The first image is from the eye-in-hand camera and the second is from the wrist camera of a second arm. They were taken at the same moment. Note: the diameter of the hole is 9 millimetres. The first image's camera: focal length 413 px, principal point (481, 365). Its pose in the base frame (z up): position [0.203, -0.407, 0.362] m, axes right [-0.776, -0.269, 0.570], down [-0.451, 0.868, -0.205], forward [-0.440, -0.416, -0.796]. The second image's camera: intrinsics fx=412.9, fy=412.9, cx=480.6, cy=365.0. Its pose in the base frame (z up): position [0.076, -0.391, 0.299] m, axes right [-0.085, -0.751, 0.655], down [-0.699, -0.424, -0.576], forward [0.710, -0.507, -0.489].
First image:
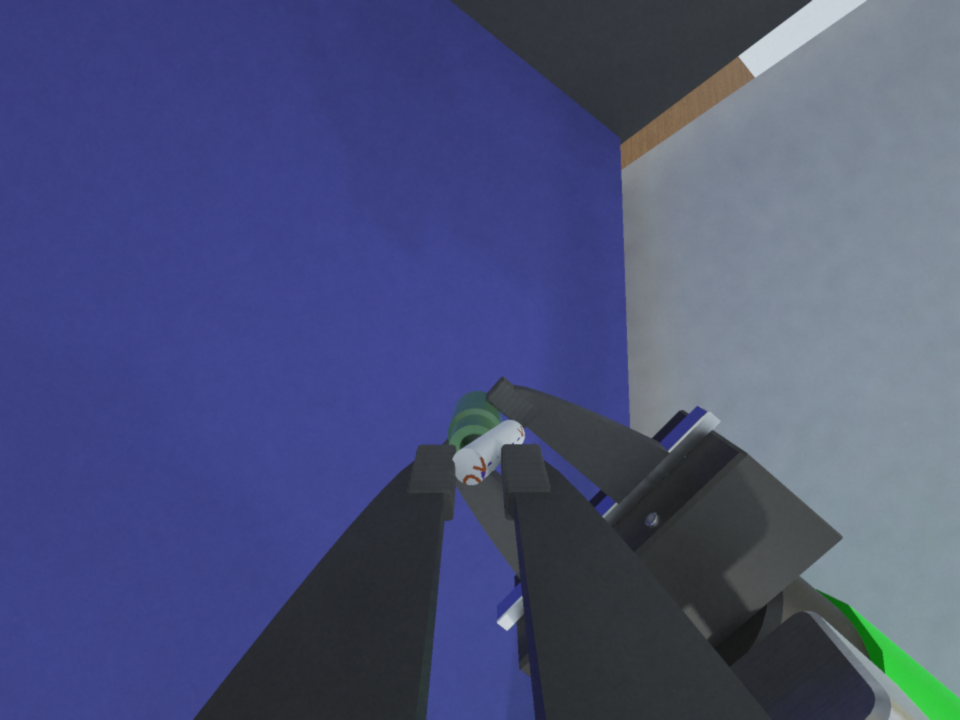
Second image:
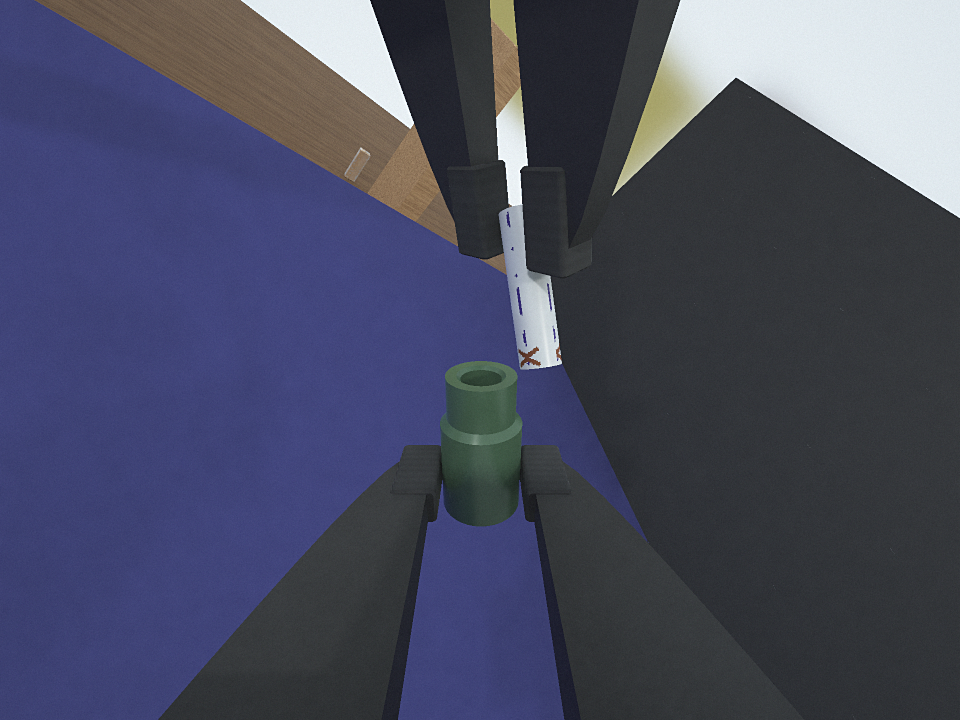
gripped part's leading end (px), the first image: (510, 434)
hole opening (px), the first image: (474, 448)
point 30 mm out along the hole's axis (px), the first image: (468, 500)
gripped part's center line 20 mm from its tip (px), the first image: (486, 453)
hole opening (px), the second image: (481, 375)
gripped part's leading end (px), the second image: (540, 366)
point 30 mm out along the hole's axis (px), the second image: (481, 228)
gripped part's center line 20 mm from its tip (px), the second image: (527, 266)
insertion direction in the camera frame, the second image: [0.00, 0.92, 0.40]
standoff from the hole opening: 4 mm
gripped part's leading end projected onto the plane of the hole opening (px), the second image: (539, 383)
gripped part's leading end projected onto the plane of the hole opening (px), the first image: (510, 429)

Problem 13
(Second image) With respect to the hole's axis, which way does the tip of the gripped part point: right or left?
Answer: right

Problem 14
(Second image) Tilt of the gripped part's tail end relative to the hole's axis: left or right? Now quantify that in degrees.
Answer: 9.7° left

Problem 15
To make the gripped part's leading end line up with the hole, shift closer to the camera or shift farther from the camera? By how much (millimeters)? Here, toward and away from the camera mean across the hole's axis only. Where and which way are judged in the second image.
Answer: 3 mm farther

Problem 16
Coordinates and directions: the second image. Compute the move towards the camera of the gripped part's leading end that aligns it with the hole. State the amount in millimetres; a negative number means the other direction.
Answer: -3

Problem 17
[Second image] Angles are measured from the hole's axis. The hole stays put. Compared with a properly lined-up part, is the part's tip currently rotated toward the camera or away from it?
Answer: The tip is rotated 19.3° toward the camera.

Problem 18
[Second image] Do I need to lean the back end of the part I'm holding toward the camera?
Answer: Yes.

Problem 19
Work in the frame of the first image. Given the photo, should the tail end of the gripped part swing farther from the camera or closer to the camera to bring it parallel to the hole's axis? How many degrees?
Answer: 6.7° farther

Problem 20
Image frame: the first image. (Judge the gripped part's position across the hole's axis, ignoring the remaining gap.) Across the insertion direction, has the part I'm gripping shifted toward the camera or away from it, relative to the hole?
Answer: It has shifted toward the camera.

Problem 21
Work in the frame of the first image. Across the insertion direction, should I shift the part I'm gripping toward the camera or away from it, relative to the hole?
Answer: I should shift it away from the camera.
